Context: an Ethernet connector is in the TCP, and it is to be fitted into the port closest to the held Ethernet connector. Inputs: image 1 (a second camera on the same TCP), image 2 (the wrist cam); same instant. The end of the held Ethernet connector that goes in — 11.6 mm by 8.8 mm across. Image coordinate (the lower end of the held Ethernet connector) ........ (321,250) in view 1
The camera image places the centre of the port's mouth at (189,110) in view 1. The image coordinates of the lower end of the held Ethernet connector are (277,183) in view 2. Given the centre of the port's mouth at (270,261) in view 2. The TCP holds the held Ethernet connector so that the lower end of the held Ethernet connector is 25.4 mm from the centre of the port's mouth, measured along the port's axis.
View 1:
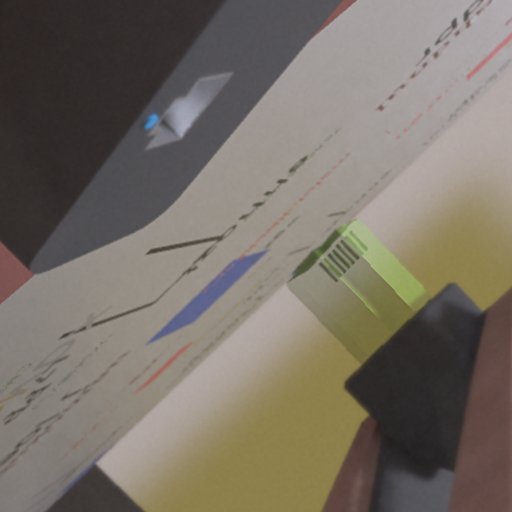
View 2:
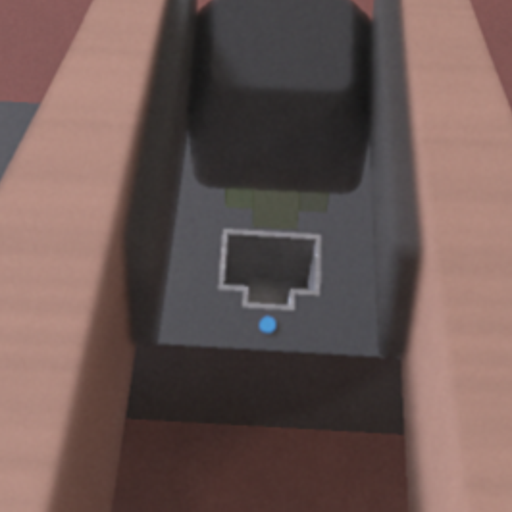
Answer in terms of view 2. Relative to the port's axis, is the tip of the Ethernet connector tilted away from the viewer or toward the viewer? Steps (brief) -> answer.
If it were straight, the Ethernet connector would be seen about 26° from end-on
It's seen about 23° from end-on
Its rear end leans 26 - 23 = 3° toward the viewer, so its tip points away from the viewer
Answer: Away
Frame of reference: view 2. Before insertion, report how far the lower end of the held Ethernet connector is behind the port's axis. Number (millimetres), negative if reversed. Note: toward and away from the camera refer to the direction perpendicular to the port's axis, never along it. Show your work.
View 2: tip at (277,183), port at (270,261)
View 1: tip at (321,250), port at (189,110)
Let g be the gap along the axis, d the offset away from view 2's camera, and s the offset to the right in view 2
s ≈ -0.4 mm
In view 2 it looks 8.8 mm out along the axis: 0.38 g + 0.92 d = 8.8
In view 1 it looks 24.0 mm out along the axis: 0.96 g + 0.26 d + 0.13 s = 24.0
Solving: g = 25.3 mm, d = -0.9 mm
Answer: -0.9
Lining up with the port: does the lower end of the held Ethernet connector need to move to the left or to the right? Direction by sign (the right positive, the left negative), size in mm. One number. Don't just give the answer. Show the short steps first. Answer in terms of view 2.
Tip at (277,183), port at (270,261)
Gap along the axis ≈ 25.4 mm
Pushed straight in, it lands at (267,268)
Its miss has a component of 2.7 px to the left
Scale that way ≈ 7.43 px/mm
Offset = 2.7 / 7.43 = 0.4 mm
Answer: +0.4
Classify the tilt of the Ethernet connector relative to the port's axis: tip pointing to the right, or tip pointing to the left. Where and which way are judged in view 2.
Right
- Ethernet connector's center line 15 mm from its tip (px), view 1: (397,331)
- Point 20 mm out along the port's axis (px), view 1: (294,221)
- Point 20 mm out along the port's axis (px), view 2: (278,196)
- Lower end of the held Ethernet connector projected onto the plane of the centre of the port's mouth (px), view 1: (186,109)
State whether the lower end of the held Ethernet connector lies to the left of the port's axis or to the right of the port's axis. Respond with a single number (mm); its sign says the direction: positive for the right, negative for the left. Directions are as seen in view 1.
-0.1
